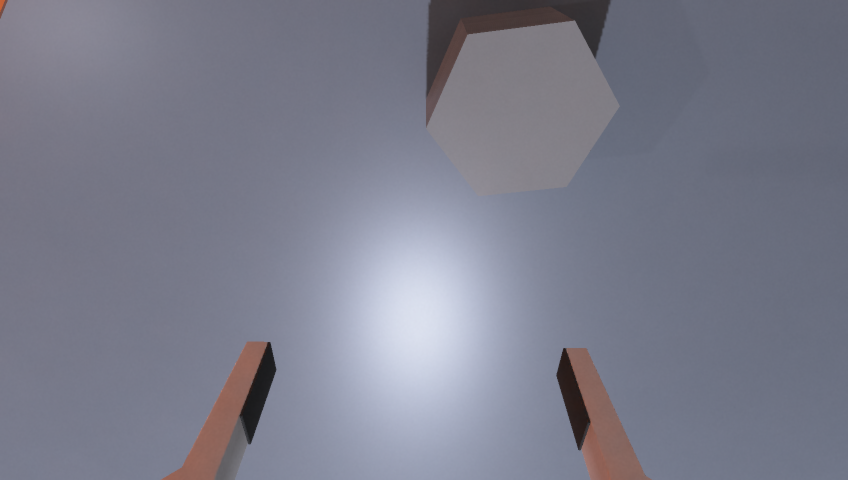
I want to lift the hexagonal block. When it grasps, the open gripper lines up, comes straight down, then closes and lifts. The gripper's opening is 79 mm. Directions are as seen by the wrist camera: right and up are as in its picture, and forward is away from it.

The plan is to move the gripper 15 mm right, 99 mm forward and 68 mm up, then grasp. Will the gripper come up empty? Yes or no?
Yes
